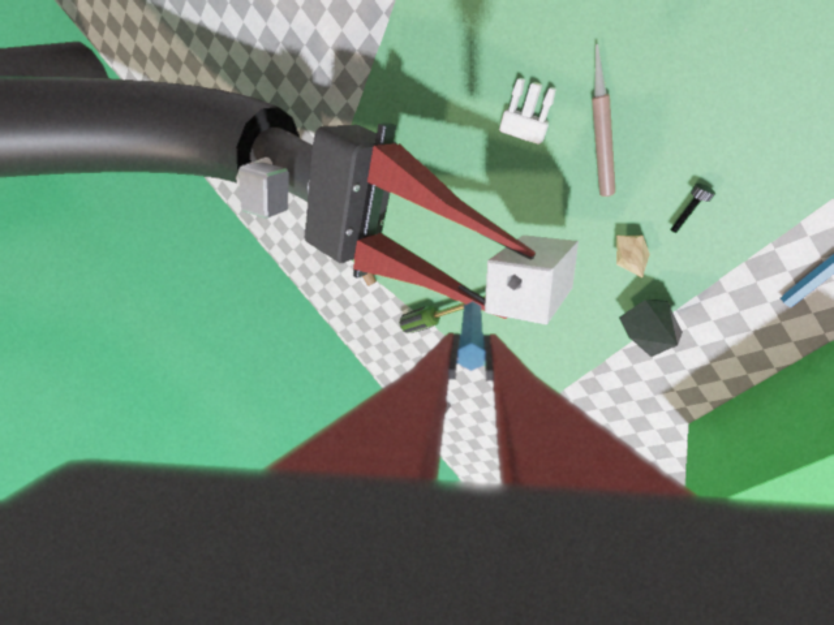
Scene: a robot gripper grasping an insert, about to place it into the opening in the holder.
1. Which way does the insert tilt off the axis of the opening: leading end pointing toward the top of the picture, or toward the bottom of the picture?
Down
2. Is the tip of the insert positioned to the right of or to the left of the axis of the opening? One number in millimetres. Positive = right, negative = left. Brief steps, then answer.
Leading end at (472, 310), opening at (514, 282)
Gap along the axis ≈ 54.4 mm
Pushed straight in, it lands at (508, 278)
Its miss has a component of 6.6 px left
Scale that way ≈ 1.61 px/mm
Offset = 6.6 / 1.61 = 4.1 mm
So: -4.1
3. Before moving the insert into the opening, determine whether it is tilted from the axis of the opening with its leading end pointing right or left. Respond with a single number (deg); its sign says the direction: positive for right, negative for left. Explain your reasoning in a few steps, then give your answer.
Leading end at (472, 310)
50 mm back along its center line: (471, 338)
If it were straight, that would be at (425, 353)
The difference has a component of 42.4 px right
At about 2.25 px/mm, that's 42.4 / 2.25 = 18.8 mm
Its rear end leans asin(18.8 / 50) = 22° that way, so its leading end points left
So: -22
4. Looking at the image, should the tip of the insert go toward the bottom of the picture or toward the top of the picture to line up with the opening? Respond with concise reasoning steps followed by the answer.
Leading end at (472, 310), opening at (514, 282)
Gap along the axis ≈ 54.4 mm
Pushed straight in, it lands at (508, 278)
Its miss has a component of 2.5 px toward the top of the picture
Scale that way ≈ 1.55 px/mm
Offset = 2.5 / 1.55 = 1.6 mm
So: Down
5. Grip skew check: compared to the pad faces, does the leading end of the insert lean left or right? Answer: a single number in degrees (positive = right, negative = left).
0
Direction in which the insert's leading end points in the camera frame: [0.11, -0.23, 0.97]
